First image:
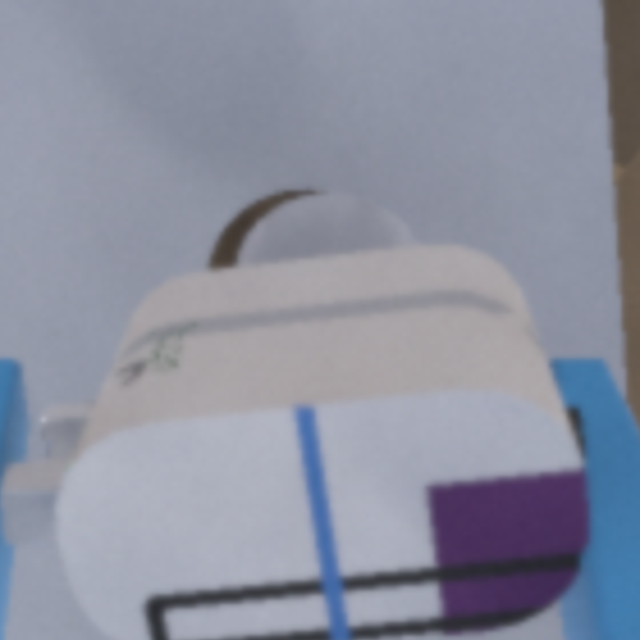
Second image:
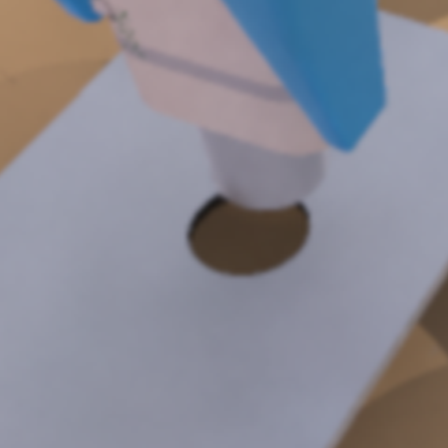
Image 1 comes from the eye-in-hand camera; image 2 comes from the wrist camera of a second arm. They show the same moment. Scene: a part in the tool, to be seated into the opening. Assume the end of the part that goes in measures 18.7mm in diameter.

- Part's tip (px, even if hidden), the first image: (330, 279)
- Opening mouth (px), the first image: (304, 280)
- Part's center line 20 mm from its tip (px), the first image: (327, 372)
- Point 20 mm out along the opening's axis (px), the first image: (306, 364)
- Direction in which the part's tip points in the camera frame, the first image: [0.04, -0.50, 0.87]
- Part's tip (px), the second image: (271, 168)
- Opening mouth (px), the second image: (249, 228)
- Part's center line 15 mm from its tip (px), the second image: (255, 99)
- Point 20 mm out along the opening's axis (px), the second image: (231, 142)
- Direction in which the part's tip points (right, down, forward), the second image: [0.04, 0.68, 0.73]
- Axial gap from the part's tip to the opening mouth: 11.3 mm
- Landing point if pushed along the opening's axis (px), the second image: (280, 216)
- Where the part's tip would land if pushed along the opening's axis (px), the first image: (328, 235)
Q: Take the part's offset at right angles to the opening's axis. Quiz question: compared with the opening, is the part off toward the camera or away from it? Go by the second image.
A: Away from it
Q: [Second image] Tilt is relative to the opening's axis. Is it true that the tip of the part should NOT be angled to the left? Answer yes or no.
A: no
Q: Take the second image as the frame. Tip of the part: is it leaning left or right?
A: Right.
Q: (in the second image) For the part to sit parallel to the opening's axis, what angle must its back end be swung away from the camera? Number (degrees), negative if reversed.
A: -1
